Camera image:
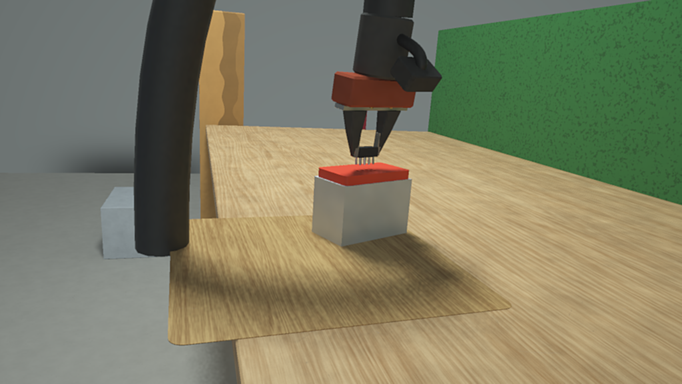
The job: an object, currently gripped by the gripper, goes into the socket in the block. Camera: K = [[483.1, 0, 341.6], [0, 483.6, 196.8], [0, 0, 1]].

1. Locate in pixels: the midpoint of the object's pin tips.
(364, 164)
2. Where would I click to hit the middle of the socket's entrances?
(366, 170)
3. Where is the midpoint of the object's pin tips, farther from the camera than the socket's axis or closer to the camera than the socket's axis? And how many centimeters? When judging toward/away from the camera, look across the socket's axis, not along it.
Can't tell exactly from this view: somewhere between 1.2 cm closer and 1.8 cm farther. I'd look again from closer, or from another side.
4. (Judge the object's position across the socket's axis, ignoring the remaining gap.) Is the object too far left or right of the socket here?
left
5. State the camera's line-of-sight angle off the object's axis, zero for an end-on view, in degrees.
82.4°
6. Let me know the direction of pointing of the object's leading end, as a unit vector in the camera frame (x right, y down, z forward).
[-0.03, 0.98, 0.20]
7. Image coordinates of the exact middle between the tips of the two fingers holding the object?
(364, 155)
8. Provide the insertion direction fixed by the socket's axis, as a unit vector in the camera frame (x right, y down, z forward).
[-0.06, 0.97, 0.25]
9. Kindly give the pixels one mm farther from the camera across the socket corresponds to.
0.1
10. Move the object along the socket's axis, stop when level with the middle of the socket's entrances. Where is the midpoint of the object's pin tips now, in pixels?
(364, 169)
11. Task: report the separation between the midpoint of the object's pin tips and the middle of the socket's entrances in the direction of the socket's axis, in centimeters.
0.7 cm
